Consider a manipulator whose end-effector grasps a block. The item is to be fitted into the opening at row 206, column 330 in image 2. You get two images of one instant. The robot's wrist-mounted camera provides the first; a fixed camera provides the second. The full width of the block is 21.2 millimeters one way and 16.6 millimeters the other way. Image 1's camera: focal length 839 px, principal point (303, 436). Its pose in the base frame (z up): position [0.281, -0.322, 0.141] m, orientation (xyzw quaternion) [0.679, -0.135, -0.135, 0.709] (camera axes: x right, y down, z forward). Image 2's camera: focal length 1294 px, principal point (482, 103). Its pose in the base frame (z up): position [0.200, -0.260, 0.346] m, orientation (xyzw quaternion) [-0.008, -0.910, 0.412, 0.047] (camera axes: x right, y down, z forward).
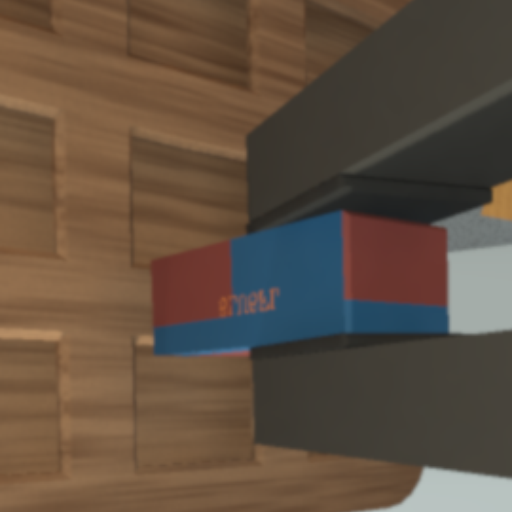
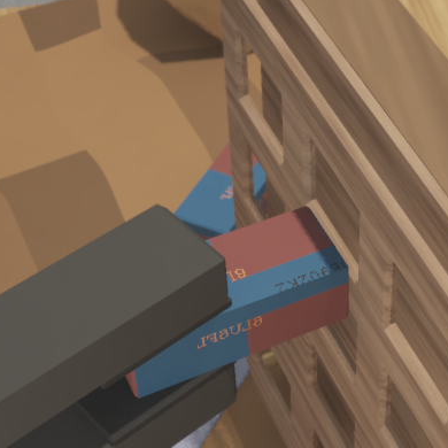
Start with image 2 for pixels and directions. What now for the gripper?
Move the block 11 mm up in the image and 13 mm toward the camera. Then guide it straight in.
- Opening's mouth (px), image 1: (202, 404)
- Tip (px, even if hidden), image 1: (201, 311)
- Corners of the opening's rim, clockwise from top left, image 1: (138, 342), (258, 348), (259, 459), (140, 467)
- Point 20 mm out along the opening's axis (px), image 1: (270, 404)
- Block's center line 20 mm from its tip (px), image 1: (269, 300)
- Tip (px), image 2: (329, 260)
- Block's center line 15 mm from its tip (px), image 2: (267, 282)
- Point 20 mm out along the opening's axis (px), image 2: (243, 235)
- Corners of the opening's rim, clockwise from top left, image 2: (304, 132), (357, 211), (355, 280), (305, 202)
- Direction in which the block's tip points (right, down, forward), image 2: [0.86, -0.28, 0.42]
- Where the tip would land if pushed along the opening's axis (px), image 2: (330, 260)
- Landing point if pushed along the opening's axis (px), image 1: (200, 311)
